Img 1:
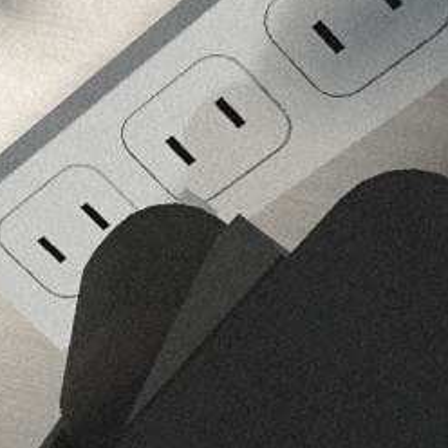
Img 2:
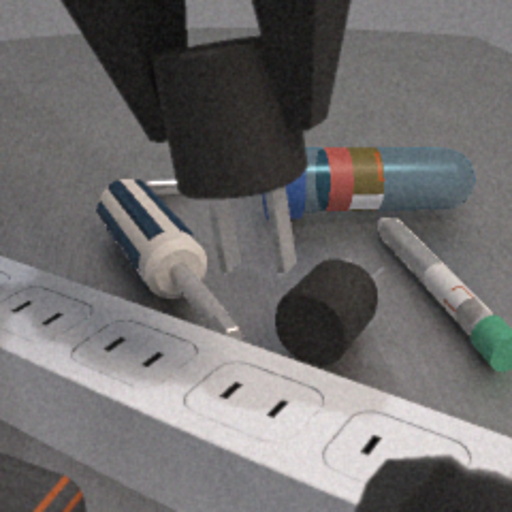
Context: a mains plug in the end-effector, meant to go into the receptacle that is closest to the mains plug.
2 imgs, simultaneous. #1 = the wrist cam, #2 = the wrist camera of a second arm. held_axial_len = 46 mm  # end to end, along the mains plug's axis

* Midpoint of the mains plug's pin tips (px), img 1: (172, 230)
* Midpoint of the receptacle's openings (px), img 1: (205, 132)
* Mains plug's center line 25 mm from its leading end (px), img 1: (175, 311)
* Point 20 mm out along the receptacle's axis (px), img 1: (192, 184)
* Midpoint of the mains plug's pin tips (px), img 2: (259, 269)
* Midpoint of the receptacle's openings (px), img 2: (254, 399)
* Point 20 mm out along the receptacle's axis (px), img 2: (255, 325)
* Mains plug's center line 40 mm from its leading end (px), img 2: (225, 74)
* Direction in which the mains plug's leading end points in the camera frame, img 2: [0.14, 0.86, 0.48]
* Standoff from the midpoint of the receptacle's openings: 3.41 cm
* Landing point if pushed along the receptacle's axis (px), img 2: (256, 402)
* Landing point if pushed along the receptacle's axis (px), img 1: (197, 133)
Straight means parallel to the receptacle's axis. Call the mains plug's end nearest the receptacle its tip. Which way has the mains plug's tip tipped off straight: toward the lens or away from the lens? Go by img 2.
Toward the lens, by 6.2°.
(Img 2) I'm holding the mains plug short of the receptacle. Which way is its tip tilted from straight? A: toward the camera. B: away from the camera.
A
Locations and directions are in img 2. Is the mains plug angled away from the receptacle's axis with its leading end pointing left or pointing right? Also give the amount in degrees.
Right, 10.1°
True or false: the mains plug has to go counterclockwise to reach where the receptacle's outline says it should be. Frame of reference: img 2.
False.
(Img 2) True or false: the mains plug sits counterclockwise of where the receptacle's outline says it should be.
True.
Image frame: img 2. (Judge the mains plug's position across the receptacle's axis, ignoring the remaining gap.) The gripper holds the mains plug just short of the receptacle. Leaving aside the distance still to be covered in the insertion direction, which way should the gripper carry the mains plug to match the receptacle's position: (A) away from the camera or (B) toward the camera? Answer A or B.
A
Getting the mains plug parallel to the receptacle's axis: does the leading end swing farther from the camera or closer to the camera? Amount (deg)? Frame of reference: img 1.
Closer, 9.8°
